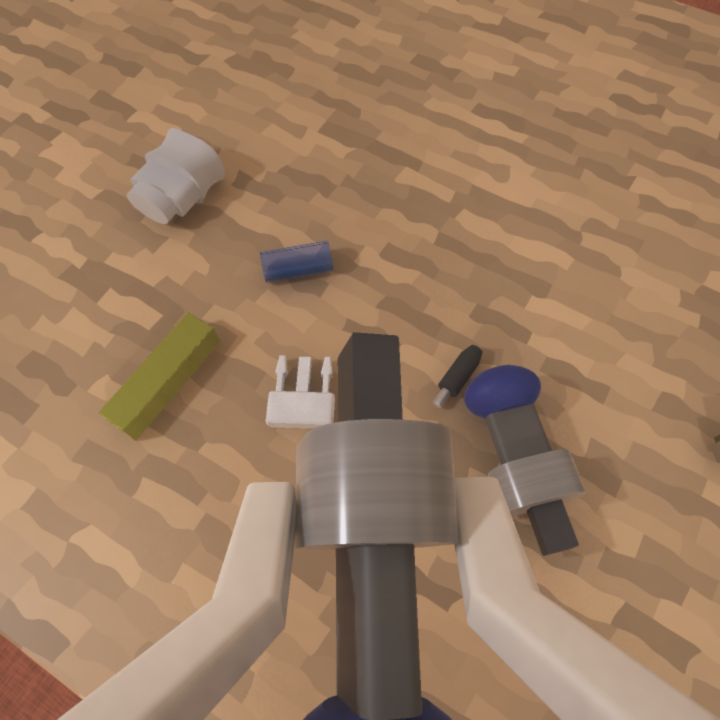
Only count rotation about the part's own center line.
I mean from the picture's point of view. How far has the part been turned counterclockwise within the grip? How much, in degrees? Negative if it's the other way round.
-15
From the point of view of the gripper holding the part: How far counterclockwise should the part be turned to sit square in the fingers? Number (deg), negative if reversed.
15
